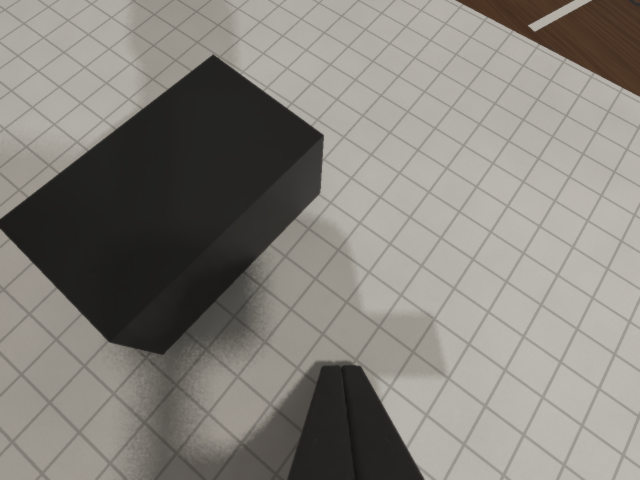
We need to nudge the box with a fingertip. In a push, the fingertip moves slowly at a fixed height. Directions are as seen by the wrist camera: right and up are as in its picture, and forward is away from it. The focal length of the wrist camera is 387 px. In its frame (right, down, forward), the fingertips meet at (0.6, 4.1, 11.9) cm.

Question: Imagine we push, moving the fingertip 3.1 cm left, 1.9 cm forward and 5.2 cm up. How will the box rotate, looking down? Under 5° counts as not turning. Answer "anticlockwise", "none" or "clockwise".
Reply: anticlockwise

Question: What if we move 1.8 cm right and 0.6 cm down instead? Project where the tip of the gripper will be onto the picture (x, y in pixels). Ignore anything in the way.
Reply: (397, 392)

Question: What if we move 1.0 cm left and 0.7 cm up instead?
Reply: (309, 351)
